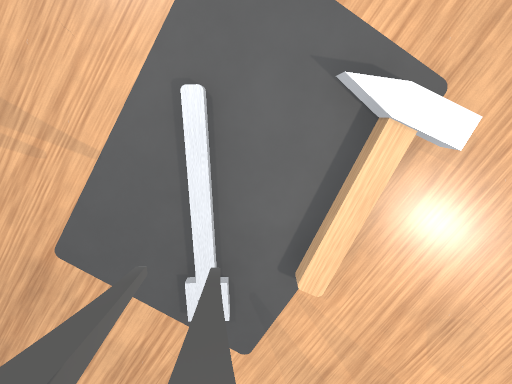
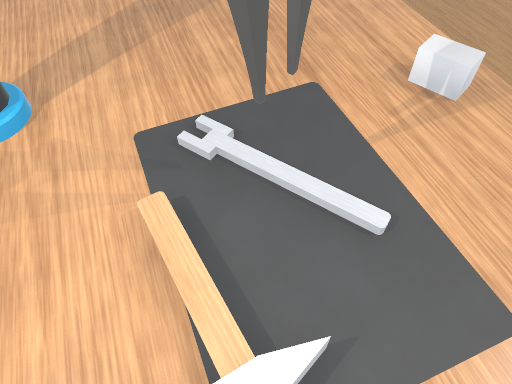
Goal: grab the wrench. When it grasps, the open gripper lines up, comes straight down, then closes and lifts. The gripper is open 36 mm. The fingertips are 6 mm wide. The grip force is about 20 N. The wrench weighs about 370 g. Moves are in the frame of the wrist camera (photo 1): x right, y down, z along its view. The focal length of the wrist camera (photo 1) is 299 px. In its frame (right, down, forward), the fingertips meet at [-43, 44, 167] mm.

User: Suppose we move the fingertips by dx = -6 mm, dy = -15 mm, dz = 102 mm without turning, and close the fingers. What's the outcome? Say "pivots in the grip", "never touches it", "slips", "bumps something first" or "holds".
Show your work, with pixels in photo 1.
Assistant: Open fingertips: [181, 223] and [221, 224]
Their height above the table: 6 mm
Way in: clear.
The fingers overlap it by 5 mm from their tips.
Width at the pads: 17 mm
Once gripped, the pads press on it head-on.
Weight: about 370 g
Center of mass: [202, 223], 1 mm horizontally from the middle of where it's gripped
The pads can hold that.
Answer: holds

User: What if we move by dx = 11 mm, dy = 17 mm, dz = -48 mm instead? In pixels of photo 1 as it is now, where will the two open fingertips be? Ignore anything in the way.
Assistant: [129, 343] and [220, 345]

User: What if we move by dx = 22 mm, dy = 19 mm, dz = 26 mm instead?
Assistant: [195, 289] and [251, 290]

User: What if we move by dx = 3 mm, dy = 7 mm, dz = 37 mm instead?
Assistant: [171, 266] and [224, 267]

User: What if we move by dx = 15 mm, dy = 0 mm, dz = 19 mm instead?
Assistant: [182, 262] and [240, 263]

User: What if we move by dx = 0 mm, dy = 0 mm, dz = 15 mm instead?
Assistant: [156, 263] and [214, 264]

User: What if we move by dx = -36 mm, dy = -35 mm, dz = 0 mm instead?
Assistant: [83, 207] and [147, 208]

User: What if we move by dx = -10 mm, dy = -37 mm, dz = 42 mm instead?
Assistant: [154, 201] and [205, 202]

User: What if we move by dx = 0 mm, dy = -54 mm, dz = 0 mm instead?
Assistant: [147, 174] and [211, 175]
